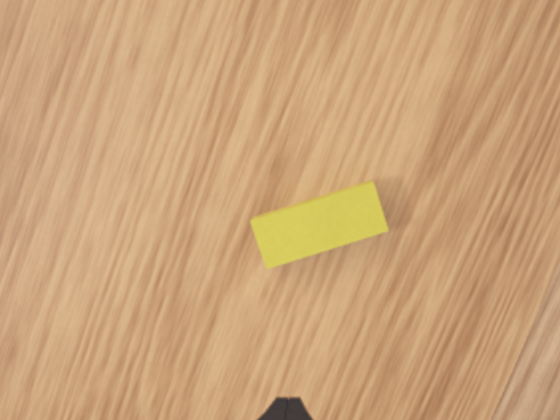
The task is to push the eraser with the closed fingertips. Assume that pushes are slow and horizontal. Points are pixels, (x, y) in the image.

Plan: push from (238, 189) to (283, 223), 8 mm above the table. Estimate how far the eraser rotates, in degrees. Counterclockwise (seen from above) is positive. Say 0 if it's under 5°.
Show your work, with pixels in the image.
In the image, it goes mostly right.
The center of mass is at (319, 223).
The push's line passes below the center of mass.
Pushing right, below the center of mass, turns it counterclockwise.
Answer: 18
